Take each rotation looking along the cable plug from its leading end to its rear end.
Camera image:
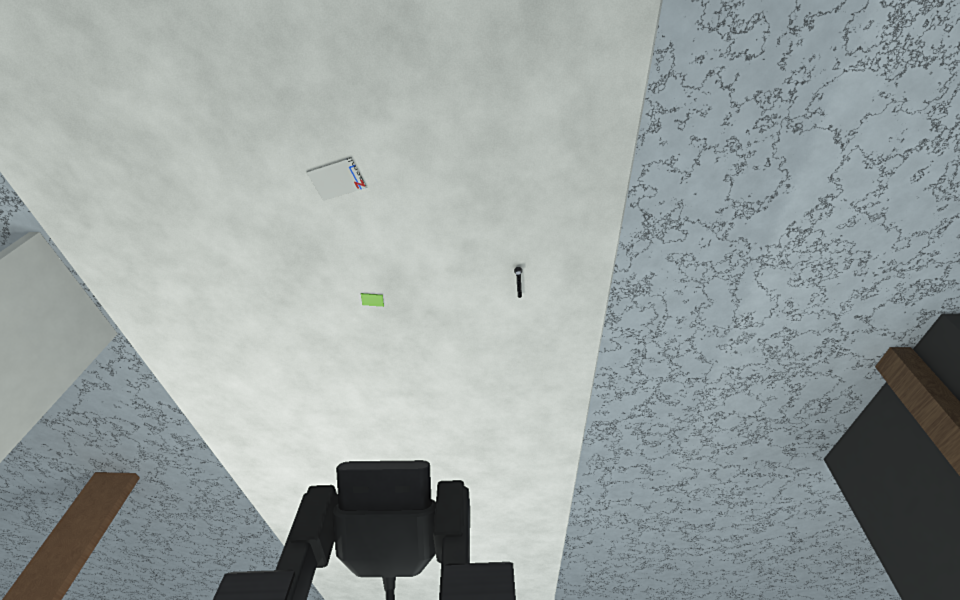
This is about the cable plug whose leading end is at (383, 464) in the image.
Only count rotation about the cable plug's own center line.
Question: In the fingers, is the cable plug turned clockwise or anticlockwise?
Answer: Clockwise
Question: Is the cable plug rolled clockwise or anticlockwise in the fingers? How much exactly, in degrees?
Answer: Clockwise, 2 degrees
